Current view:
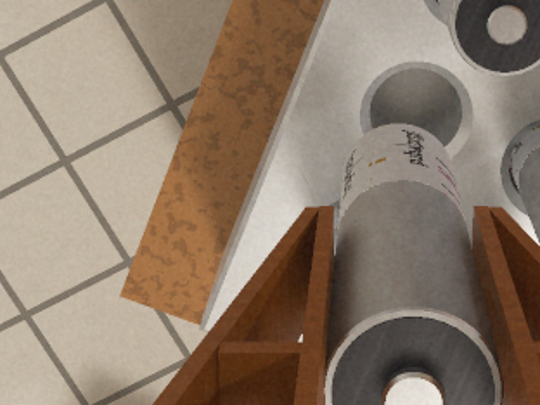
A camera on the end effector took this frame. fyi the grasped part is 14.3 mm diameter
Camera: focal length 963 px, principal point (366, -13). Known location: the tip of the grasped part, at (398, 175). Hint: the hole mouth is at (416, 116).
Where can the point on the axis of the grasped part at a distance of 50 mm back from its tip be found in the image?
(413, 394)

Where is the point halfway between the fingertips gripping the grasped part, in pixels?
(403, 251)

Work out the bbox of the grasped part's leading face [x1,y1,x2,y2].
[343, 122, 453, 228]

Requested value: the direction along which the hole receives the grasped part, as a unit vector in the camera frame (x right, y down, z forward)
[0.00, -0.19, 0.98]

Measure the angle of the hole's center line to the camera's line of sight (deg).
18.8°

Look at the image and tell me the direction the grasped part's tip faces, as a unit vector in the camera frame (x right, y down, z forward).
[0.01, -0.15, 0.99]

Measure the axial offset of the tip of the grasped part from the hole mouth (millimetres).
34.1 mm

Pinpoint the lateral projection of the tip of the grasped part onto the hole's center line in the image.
(429, 200)

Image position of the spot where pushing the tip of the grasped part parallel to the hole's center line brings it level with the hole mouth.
(391, 96)

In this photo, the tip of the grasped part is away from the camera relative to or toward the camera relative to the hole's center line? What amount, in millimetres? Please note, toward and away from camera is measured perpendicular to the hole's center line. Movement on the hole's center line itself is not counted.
toward, 3.9 mm

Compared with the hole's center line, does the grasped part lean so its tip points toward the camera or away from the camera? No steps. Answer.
away

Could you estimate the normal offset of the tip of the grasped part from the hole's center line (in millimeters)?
5.3 mm
